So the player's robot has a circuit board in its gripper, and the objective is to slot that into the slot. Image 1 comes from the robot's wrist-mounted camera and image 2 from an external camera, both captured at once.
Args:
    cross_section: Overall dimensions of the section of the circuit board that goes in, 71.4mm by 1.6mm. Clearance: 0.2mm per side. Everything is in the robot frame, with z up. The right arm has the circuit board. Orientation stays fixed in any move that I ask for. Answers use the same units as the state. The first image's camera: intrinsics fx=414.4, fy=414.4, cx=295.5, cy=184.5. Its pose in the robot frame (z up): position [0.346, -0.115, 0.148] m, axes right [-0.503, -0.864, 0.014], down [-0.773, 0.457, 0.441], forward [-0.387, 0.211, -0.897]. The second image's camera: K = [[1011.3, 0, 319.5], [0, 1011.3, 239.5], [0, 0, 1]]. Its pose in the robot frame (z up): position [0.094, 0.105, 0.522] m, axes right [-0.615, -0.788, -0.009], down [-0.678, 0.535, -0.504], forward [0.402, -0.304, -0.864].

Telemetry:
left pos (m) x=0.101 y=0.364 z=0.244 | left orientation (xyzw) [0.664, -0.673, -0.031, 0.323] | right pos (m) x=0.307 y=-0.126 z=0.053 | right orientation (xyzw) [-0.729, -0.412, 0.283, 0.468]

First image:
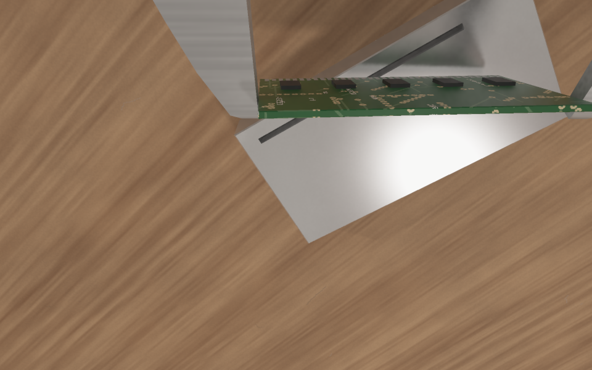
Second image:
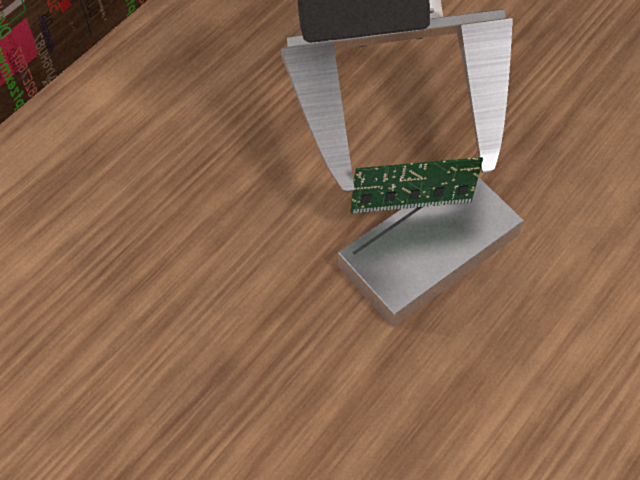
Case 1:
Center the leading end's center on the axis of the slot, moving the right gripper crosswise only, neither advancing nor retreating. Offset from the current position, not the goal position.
x=0.000 y=0.007 z=0.000
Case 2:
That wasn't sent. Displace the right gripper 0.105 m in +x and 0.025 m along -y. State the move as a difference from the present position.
x=0.105 y=-0.025 z=0.000
